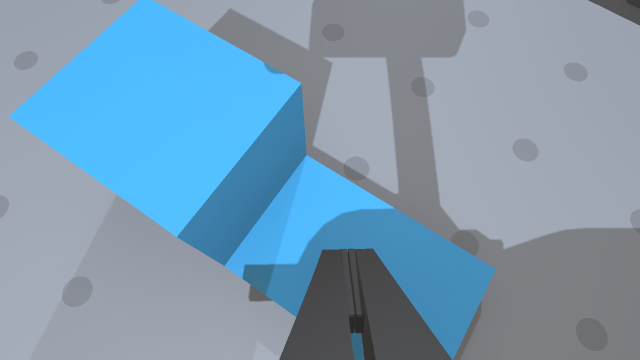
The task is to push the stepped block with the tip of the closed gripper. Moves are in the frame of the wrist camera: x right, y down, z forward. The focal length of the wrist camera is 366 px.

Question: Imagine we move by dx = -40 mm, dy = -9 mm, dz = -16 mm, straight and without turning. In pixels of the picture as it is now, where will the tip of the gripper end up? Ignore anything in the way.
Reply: [216, 236]

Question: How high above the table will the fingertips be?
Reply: 36 mm

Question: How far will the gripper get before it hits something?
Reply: About 33 mm
